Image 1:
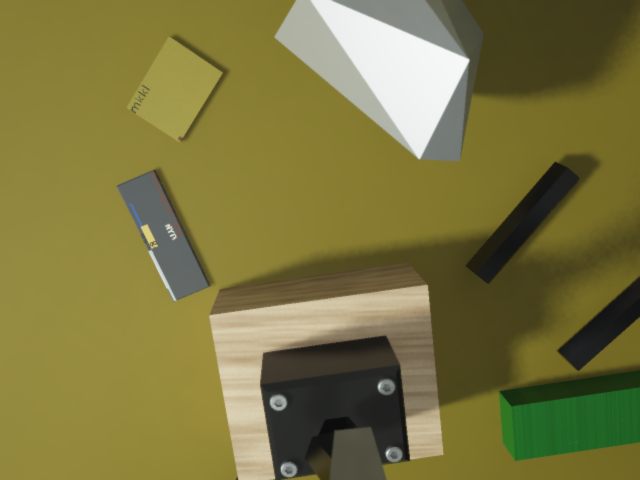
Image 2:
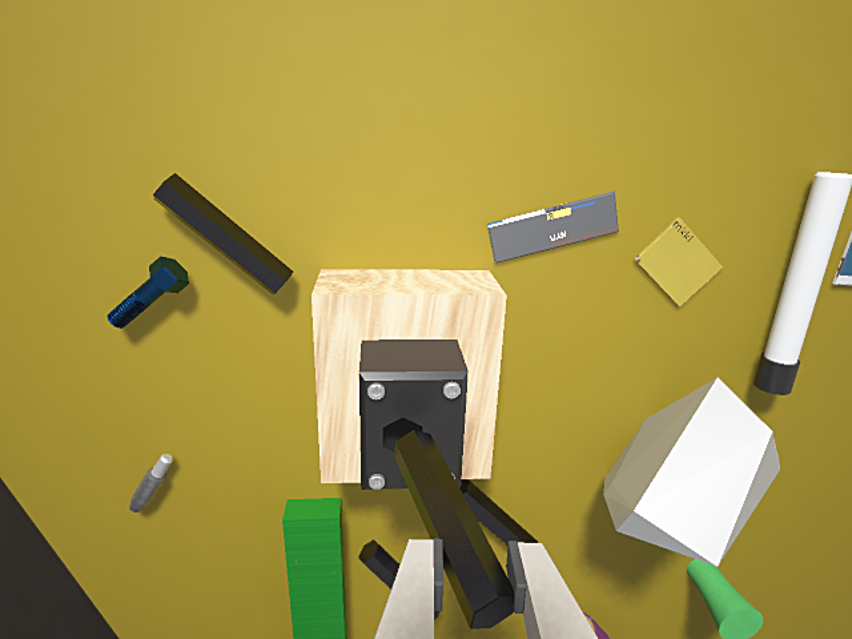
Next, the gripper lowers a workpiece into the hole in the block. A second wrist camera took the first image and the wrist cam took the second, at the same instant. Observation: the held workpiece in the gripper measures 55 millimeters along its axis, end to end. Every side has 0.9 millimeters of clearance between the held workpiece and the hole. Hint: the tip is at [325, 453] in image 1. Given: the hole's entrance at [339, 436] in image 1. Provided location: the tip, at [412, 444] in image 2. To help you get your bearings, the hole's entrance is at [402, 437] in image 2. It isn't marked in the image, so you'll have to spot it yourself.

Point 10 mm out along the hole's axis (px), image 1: [342, 453]
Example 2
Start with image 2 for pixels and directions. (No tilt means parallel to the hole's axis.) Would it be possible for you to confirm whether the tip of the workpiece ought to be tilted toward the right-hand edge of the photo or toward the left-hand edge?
It ought to be tilted toward the right-hand edge.
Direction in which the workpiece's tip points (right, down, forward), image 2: [-0.36, -0.52, 0.77]
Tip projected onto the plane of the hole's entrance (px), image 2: [409, 423]
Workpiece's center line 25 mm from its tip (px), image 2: [443, 509]
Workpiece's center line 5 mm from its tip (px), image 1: [329, 457]
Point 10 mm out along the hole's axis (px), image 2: [404, 455]
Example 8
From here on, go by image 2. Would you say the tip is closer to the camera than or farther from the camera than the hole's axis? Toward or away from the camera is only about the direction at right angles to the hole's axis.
Closer
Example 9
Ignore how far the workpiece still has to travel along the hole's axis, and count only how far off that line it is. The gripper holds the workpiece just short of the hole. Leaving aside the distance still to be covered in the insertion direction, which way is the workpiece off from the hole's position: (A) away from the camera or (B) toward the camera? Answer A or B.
B
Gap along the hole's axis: 12.1 mm
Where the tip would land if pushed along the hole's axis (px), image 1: [322, 432]
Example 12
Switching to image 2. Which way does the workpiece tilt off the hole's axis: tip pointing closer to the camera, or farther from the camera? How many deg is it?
13.4 degrees closer
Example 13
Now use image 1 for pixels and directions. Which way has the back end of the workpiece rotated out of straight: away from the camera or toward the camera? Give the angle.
Toward the camera, 17.3°
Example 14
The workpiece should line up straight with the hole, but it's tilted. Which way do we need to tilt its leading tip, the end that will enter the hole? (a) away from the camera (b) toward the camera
b
